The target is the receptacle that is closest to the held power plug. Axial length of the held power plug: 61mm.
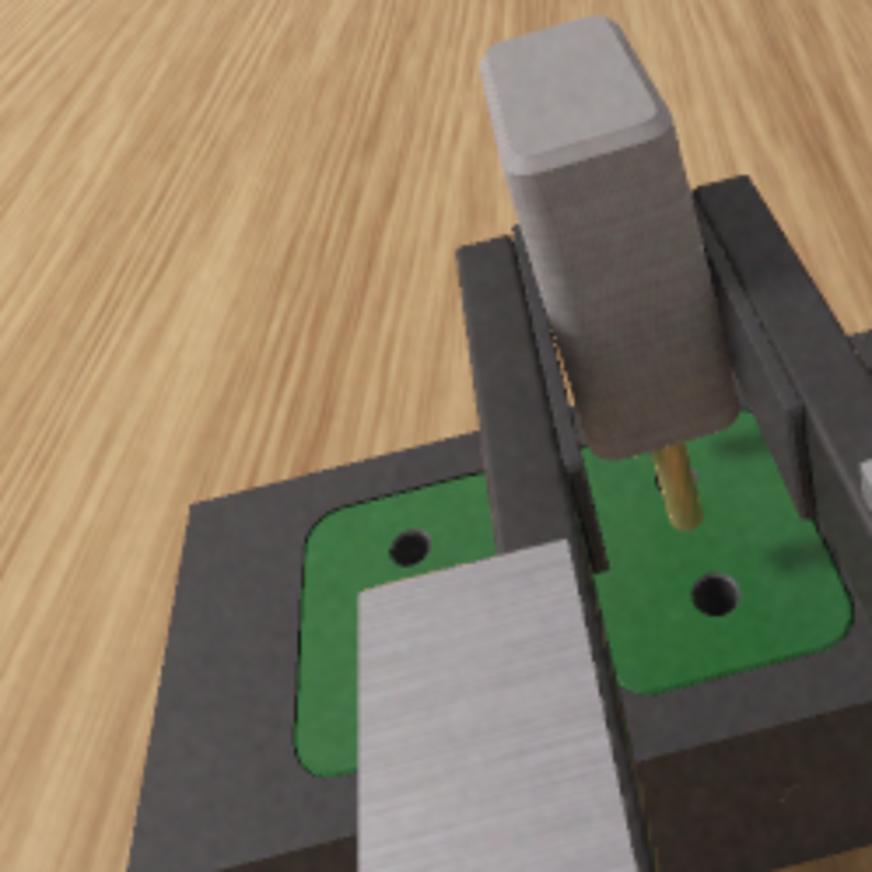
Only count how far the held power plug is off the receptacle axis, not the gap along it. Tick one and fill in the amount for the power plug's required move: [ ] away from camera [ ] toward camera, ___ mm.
Toward camera, 4.3 mm
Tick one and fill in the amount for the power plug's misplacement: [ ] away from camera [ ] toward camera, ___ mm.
Away from camera, 4.3 mm
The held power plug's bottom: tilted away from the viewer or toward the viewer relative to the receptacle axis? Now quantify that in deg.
3.5° toward
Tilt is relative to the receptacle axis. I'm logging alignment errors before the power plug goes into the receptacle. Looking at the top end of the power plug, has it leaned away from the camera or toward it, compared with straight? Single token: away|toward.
away
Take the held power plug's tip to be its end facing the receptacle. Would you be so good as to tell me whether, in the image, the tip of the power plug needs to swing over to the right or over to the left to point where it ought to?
It needs to swing 2.6° over to the left.
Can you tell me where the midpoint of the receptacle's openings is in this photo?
(694, 533)
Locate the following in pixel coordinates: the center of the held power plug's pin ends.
(669, 466)
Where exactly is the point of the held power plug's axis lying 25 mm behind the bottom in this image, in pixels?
(630, 322)
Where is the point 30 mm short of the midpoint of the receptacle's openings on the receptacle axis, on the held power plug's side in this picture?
(661, 371)
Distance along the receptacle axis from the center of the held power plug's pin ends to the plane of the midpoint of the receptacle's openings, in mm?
8.6 mm
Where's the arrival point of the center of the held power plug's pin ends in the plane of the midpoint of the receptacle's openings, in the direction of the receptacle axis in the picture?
(678, 509)
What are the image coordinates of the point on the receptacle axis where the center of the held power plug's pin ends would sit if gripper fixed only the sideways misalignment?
(685, 490)
